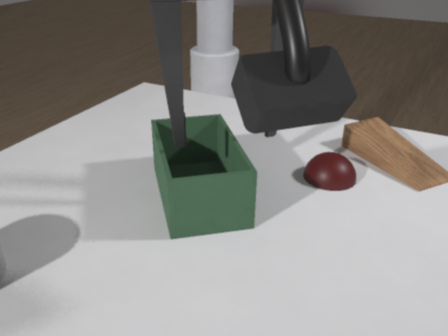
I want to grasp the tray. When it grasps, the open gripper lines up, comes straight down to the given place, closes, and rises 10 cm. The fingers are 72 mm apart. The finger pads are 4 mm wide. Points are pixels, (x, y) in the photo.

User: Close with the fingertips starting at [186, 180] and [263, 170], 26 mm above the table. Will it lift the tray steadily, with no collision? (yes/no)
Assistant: yes
